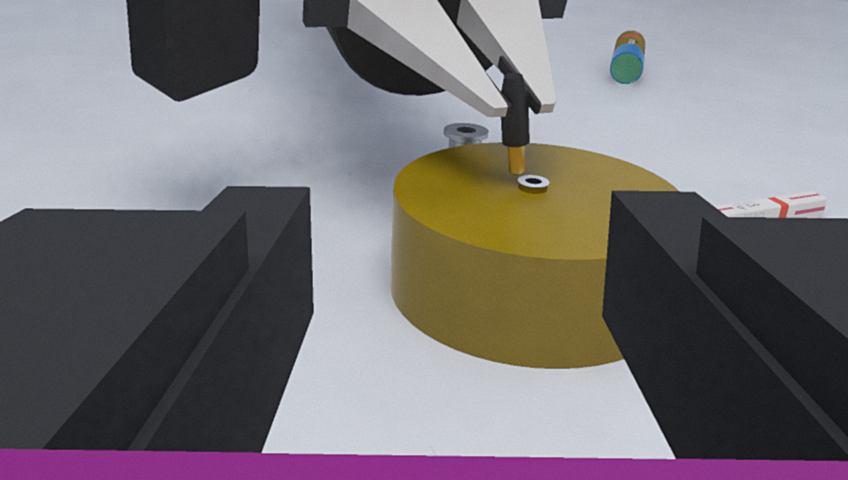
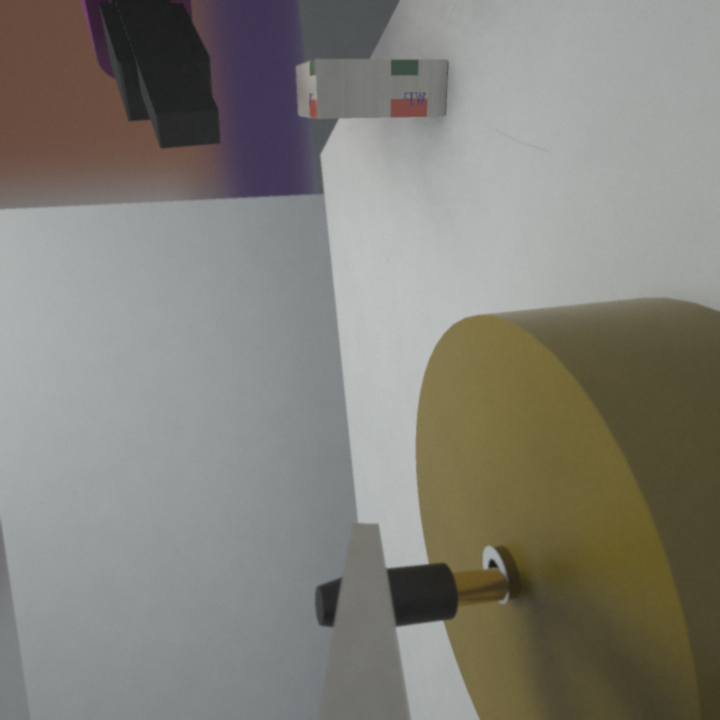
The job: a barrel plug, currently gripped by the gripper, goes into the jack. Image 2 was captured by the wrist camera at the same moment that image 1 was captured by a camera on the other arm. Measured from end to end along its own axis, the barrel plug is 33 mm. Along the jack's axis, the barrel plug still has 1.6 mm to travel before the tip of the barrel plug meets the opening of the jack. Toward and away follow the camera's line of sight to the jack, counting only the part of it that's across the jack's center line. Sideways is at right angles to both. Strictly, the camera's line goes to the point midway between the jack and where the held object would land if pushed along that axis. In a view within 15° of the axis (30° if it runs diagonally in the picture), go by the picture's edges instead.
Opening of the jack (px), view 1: x=533, y=181
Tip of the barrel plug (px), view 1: x=517, y=172
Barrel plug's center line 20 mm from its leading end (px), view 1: x=514, y=115
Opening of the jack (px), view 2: x=495, y=574
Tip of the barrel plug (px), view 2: x=502, y=583
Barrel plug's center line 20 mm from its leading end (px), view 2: x=396, y=596
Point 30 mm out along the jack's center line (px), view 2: x=339, y=608
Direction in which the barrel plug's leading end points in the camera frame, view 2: [0.96, 0.01, 0.30]
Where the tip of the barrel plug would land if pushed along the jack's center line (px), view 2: x=510, y=582
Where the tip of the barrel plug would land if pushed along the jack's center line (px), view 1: x=516, y=177
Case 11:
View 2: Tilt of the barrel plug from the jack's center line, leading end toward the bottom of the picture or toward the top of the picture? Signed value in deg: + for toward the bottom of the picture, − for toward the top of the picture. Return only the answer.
5
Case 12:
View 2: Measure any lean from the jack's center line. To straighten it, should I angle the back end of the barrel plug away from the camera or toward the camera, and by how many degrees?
Away from the camera, 7 degrees
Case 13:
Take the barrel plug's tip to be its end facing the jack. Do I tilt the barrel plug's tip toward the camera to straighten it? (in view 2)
Yes.
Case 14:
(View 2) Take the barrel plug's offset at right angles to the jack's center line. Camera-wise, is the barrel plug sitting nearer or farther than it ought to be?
nearer
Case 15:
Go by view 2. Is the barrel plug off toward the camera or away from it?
toward
